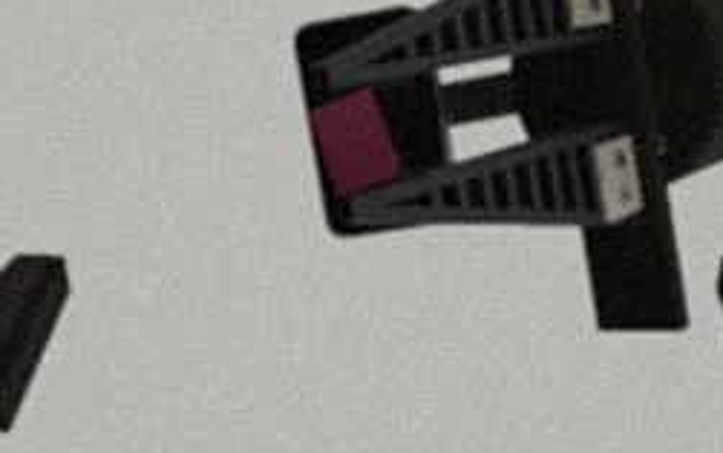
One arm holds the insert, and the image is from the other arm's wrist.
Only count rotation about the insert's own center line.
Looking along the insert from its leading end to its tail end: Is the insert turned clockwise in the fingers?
no
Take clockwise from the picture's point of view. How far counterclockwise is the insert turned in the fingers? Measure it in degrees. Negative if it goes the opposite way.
10.9
